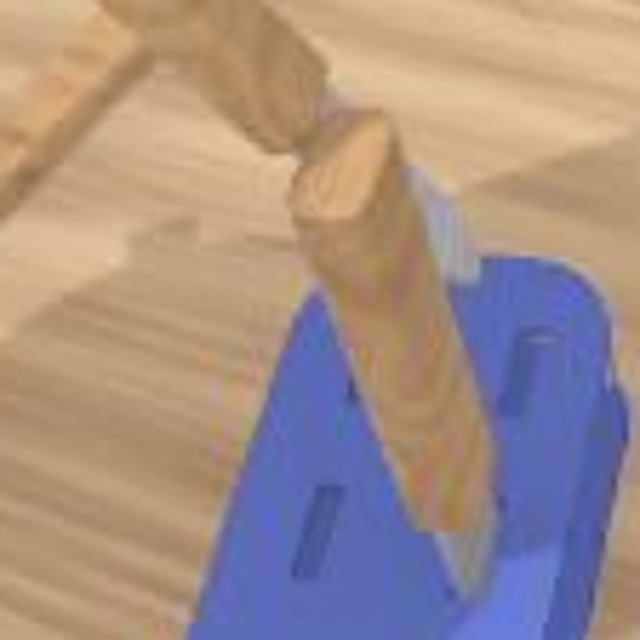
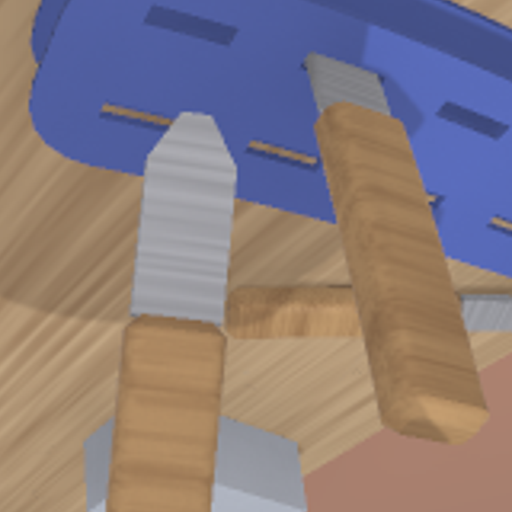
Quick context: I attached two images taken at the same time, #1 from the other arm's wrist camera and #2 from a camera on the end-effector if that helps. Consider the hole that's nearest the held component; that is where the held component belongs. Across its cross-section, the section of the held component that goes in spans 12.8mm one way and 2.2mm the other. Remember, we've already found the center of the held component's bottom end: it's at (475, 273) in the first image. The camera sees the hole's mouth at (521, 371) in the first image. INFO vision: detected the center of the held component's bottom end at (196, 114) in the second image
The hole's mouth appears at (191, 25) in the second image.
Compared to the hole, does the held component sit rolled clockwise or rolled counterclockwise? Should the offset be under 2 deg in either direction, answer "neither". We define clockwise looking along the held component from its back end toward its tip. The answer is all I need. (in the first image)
counterclockwise
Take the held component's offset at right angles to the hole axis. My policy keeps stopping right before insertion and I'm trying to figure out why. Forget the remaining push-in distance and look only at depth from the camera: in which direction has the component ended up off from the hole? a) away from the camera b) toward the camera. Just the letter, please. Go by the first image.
a
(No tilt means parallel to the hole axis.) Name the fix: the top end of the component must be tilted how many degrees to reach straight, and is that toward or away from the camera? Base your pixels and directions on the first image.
12 degrees toward the camera
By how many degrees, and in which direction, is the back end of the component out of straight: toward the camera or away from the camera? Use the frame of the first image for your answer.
12°, away from the camera
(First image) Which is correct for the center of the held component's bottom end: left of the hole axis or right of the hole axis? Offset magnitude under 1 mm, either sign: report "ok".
left
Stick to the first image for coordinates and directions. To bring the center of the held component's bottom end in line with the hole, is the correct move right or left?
right
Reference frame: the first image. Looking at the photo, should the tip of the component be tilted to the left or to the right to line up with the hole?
To the left.
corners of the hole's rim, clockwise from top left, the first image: (518, 327), (546, 329), (524, 417), (494, 415)
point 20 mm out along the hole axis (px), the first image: (494, 274)
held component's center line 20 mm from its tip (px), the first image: (371, 176)
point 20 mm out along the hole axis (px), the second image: (203, 103)
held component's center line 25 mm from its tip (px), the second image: (180, 276)
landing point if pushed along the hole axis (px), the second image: (184, 37)
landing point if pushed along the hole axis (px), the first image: (503, 369)
